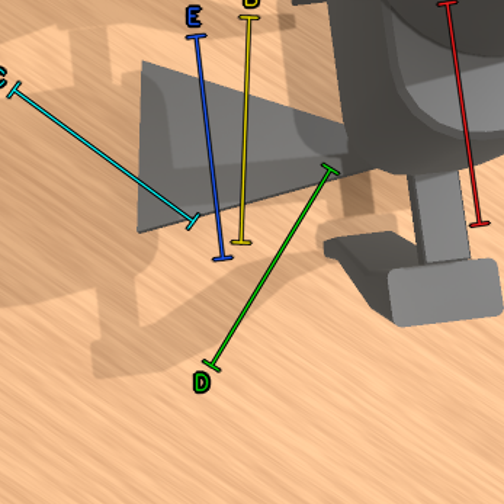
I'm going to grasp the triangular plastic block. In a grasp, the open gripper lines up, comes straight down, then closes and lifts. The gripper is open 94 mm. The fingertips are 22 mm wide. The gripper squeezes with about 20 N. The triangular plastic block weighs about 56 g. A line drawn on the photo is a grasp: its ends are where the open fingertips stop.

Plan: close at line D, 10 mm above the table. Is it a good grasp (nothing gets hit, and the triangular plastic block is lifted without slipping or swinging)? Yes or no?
No
